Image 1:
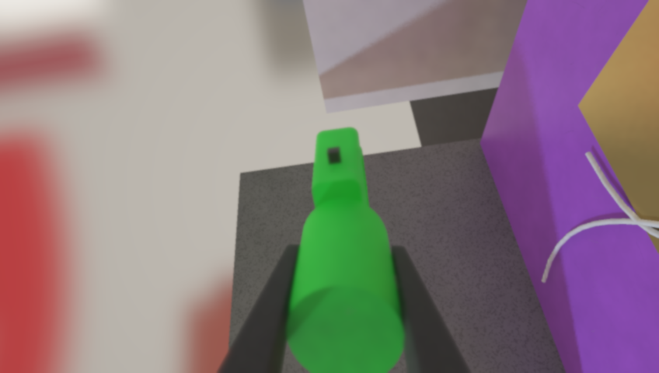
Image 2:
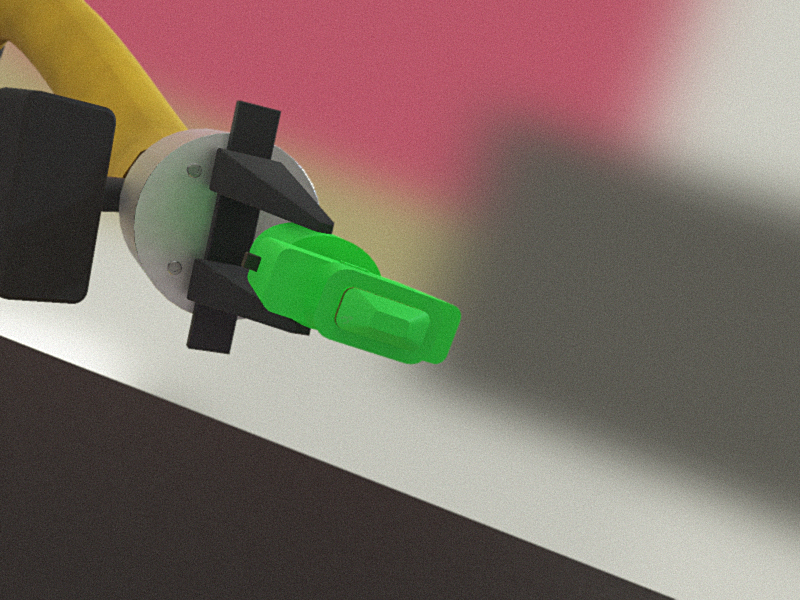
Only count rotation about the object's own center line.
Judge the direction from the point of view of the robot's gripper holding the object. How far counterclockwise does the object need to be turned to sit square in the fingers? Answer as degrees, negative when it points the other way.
-8

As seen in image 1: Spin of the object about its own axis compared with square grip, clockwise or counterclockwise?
Counterclockwise

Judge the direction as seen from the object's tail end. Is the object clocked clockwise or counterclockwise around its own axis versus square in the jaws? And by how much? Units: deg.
Counterclockwise, 8°
